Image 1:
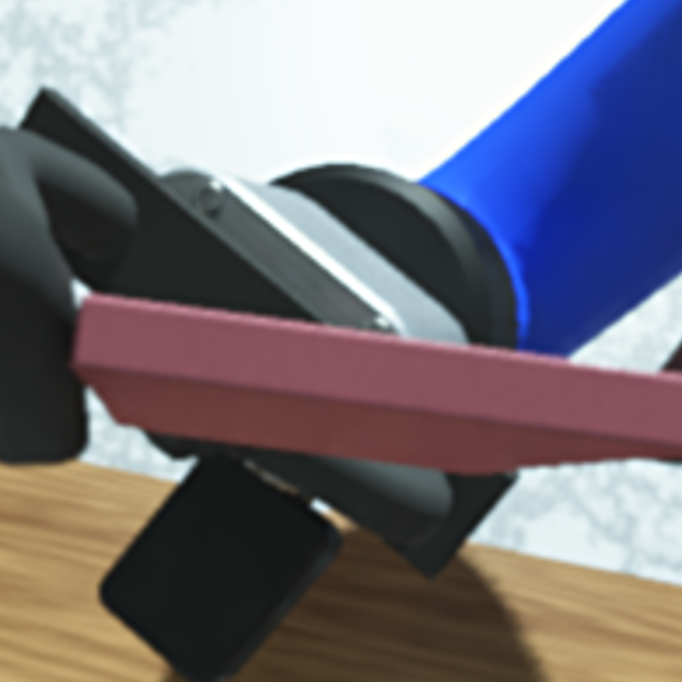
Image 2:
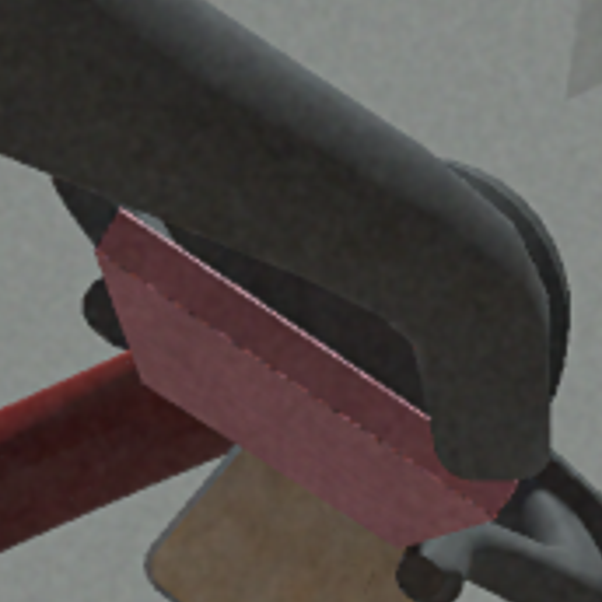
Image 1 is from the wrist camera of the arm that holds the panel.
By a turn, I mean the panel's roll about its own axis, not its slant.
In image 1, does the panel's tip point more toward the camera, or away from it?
Away
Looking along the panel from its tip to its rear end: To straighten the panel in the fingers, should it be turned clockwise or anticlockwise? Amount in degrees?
8° clockwise
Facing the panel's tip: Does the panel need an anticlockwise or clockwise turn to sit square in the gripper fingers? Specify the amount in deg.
8° clockwise
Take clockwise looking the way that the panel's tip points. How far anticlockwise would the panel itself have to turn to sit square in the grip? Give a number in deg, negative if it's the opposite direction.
+8
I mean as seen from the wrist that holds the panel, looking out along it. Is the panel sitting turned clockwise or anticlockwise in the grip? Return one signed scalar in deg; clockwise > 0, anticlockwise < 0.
+8
